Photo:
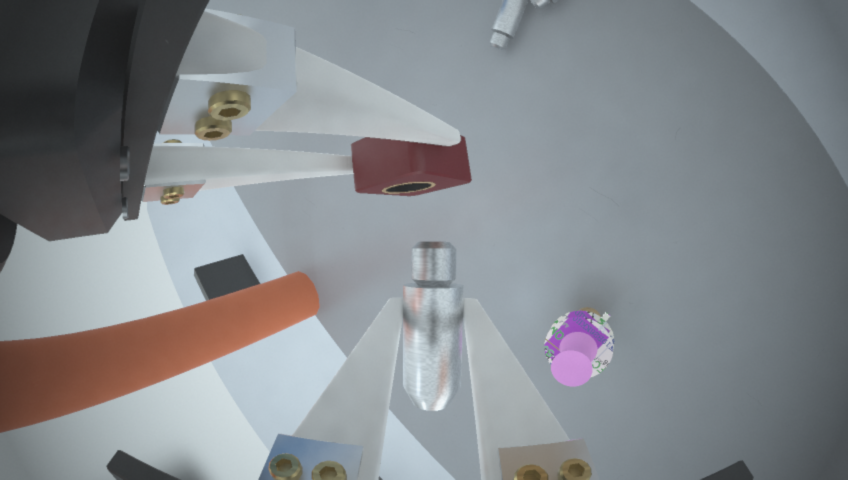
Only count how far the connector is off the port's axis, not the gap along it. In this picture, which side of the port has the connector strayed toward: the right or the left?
It has strayed toward the right.
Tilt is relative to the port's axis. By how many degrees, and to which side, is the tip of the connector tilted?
8° to the right
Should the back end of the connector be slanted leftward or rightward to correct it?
It should be slanted rightward.
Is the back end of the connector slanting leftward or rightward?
It slants leftward.
